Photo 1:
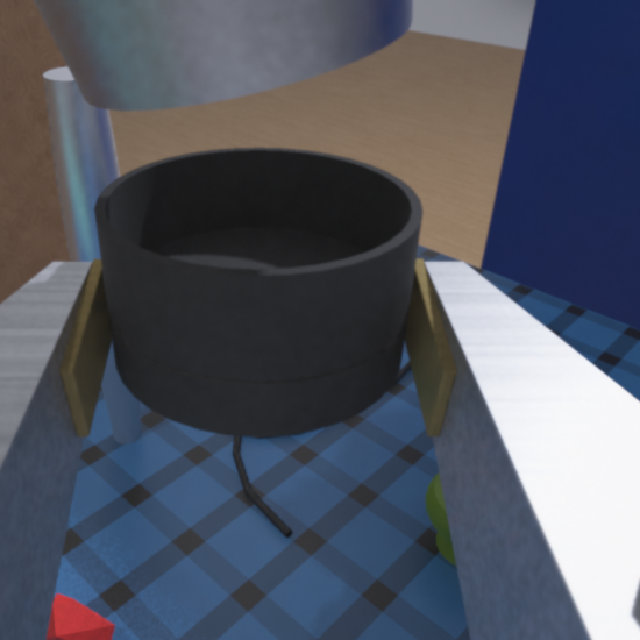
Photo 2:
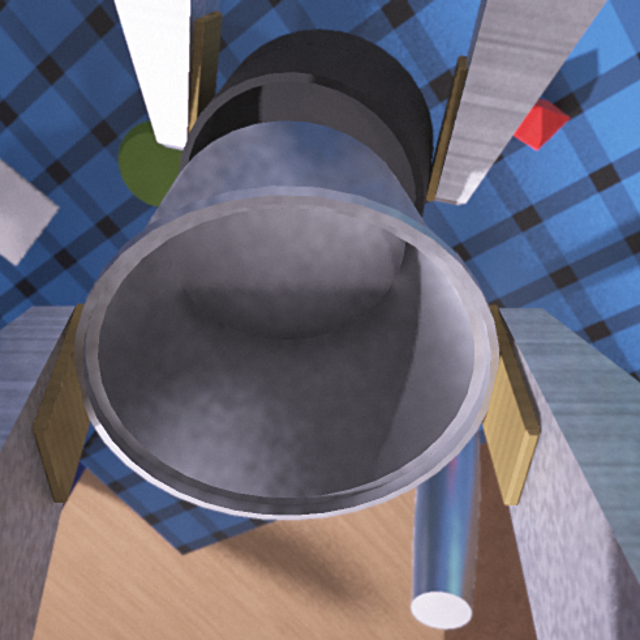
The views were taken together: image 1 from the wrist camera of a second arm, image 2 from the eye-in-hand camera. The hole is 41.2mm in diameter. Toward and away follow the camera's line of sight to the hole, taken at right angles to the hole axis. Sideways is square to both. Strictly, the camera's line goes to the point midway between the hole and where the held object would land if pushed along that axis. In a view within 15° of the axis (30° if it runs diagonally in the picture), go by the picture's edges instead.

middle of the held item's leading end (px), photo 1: [244, 52]
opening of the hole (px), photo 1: [258, 198]
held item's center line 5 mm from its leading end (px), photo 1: [234, 6]
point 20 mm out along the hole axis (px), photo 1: [259, 41]
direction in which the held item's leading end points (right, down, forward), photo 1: [0.21, 0.81, 0.55]
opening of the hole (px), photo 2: [298, 199]
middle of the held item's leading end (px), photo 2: [286, 242]
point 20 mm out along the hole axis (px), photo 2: [272, 257]
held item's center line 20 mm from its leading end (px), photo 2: [286, 319]
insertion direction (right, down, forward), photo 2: [0.22, -0.63, 0.75]
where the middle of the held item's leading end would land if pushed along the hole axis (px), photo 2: [310, 186]
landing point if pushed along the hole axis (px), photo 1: [245, 206]
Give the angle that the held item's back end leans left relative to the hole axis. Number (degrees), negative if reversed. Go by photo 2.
-12
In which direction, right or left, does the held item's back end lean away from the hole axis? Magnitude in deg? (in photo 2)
right, 12°
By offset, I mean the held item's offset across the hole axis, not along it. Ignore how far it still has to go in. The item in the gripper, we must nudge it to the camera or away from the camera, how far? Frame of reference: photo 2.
Away from the camera, 3 mm.
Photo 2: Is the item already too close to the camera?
Yes
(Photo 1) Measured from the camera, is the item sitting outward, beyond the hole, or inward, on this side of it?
Inward
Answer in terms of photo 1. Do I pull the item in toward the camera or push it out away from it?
Push it out away from the camera, 3 mm.
